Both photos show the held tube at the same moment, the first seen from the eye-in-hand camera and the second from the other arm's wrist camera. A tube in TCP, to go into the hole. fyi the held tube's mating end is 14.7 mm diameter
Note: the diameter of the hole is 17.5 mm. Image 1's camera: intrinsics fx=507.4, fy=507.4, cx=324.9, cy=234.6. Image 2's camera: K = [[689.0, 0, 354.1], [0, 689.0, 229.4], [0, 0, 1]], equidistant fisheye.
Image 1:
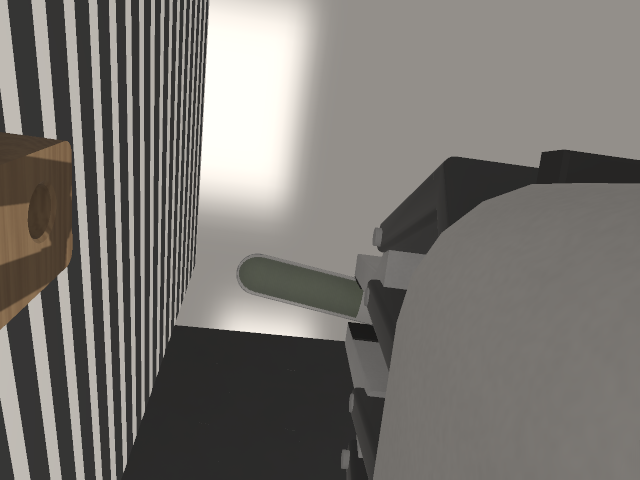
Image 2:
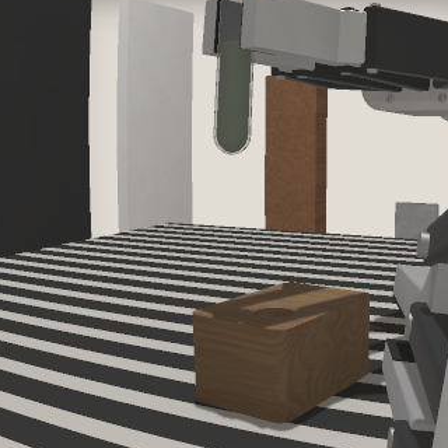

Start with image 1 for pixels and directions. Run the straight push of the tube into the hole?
No. Tilt the tube's back end 8° up in the image and 7° away from the camera, pivoting on its tip. Move the tube 11.5 mm up in the image and 12.2 mm towards the camera. Then guide it straight in.
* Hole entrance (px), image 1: [42, 211]
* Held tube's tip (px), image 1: [237, 269]
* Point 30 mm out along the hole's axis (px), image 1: [141, 223]
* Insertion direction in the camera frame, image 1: [-0.99, -0.12, -0.12]
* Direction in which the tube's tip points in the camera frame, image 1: [-0.97, -0.25, 0.01]
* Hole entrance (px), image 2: [274, 310]
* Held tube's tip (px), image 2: [231, 154]
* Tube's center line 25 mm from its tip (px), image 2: [234, 91]
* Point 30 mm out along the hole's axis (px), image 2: [273, 235]
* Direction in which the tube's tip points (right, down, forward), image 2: [-0.01, 1.00, -0.04]
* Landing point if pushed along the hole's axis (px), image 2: [233, 308]
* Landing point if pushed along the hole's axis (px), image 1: [53, 248]
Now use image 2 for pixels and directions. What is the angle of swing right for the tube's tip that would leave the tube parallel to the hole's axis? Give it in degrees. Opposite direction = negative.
2
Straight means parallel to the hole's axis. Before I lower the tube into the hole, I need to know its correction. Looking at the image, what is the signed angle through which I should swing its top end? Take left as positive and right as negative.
2°
